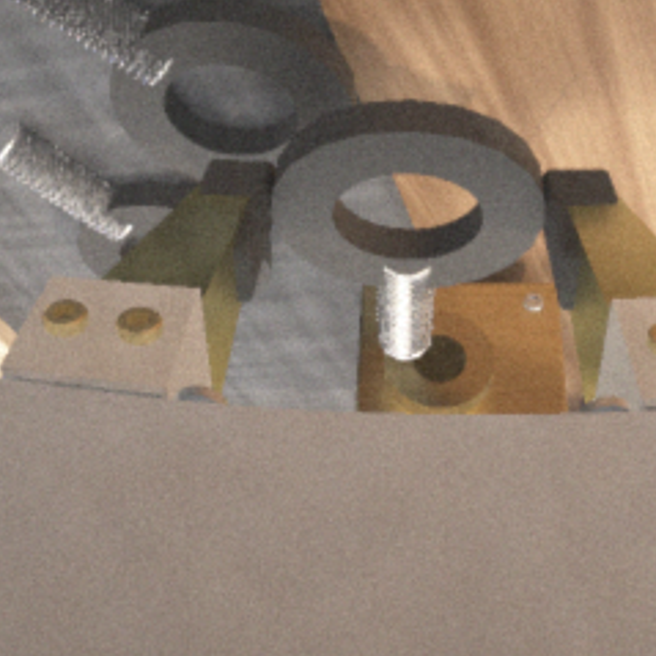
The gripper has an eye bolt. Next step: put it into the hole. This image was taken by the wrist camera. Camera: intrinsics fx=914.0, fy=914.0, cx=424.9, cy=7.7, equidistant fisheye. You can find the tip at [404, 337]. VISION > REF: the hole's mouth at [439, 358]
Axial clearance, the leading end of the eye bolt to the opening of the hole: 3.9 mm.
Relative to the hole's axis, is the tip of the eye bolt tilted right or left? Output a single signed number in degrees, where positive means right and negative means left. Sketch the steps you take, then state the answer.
Tip at [404, 337]
50 mm back along its center line: [408, 177]
If it were straight, that would be at [408, 177]
The difference has a component of 0.0 px left
At about 6.95 px/mm, that's 0.0 / 6.95 = 0.0 mm
Its tail end leans asin(0.0 / 50) = 0° that way
Answer: 0

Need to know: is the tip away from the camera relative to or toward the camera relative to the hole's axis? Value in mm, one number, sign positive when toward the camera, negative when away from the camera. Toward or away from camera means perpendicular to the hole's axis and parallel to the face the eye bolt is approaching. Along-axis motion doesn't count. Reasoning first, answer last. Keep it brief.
Tip at [404, 337], hole at [439, 358]
Gap along the axis ≈ 3.9 mm
Pushed straight in, it lands at [404, 346]
Its miss has a component of 9.9 px away from the camera
Scale that way ≈ 4.61 px/mm
Offset = 9.9 / 4.61 = 2.1 mm
Answer: -2.1

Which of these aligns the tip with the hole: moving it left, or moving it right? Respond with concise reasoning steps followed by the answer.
Tip at [404, 337], hole at [439, 358]
Gap along the axis ≈ 3.9 mm
Pushed straight in, it lands at [404, 346]
Its miss has a component of 35.4 px left
Scale that way ≈ 5.27 px/mm
Offset = 35.4 / 5.27 = 6.7 mm
Answer: right

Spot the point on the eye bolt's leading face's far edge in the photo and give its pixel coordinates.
[406, 315]

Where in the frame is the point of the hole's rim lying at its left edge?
[412, 356]

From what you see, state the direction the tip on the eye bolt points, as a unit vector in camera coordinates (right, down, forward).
[-0.03, 0.74, 0.67]
